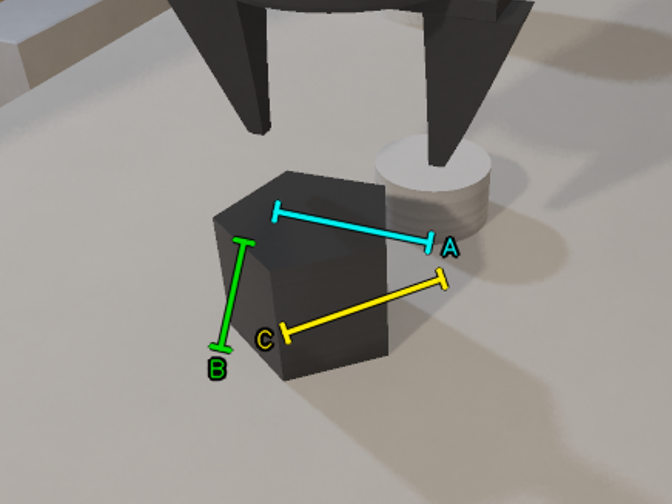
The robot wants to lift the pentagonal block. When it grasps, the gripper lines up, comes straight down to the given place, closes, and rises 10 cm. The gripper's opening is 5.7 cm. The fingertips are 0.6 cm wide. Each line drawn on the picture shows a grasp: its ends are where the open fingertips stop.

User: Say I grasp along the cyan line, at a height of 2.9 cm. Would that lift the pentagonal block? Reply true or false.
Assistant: true
